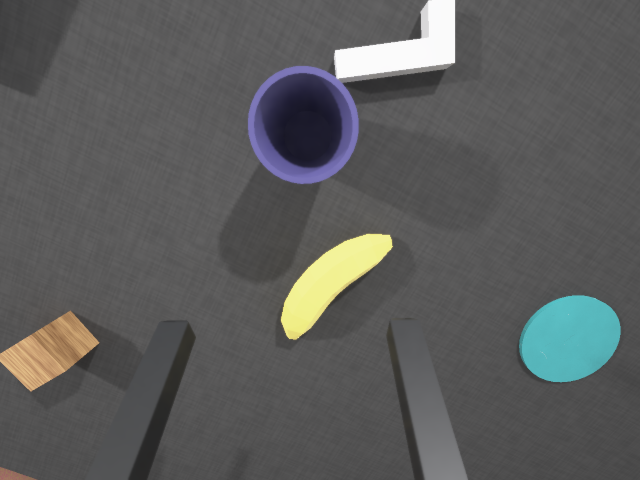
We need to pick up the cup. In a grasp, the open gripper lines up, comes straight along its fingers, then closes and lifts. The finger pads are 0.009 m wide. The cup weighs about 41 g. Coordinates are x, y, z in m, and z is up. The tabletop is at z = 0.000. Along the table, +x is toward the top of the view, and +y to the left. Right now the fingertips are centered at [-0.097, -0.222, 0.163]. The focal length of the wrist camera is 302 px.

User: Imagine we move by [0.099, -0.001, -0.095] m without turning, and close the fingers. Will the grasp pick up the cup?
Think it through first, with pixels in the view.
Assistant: Open fingertips: [244, 75] and [361, 74]
Their height above the table: 0.068 m
Way in: clear.
The fingers overlap it by 0.007 m from their tips.
They meet a corner or a slope.
That's too steep for friction to hold.
Answer: No

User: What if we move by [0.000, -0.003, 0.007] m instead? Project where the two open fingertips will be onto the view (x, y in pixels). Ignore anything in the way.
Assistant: [194, 337] and [402, 335]

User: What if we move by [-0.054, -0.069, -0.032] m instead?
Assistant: [374, 388] and [508, 387]

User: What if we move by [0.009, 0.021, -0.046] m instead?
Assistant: [187, 257] and [323, 255]

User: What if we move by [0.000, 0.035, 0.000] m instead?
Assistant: [88, 325] and [281, 323]

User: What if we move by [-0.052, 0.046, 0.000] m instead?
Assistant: [88, 447] and [259, 445]

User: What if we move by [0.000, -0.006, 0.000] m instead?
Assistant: [210, 325] and [403, 323]

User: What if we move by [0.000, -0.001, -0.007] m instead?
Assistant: [203, 314] and [384, 313]

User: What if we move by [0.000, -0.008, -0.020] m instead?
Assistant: [233, 299] and [396, 297]
